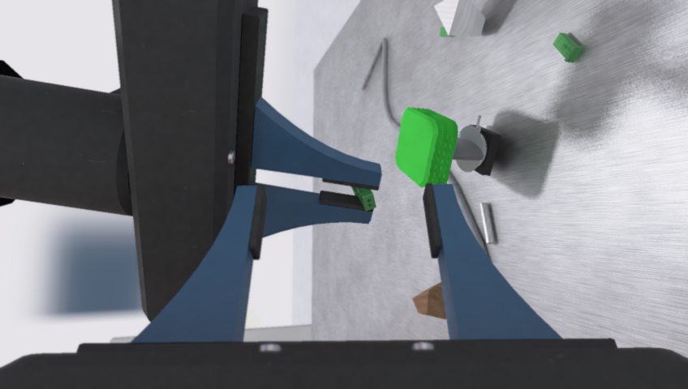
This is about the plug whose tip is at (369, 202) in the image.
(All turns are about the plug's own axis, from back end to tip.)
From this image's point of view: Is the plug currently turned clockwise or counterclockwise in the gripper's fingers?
counterclockwise
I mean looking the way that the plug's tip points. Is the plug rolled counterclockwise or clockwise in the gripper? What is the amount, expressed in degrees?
clockwise, 24°
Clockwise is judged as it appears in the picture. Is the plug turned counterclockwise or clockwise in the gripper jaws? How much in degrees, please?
counterclockwise, 24°
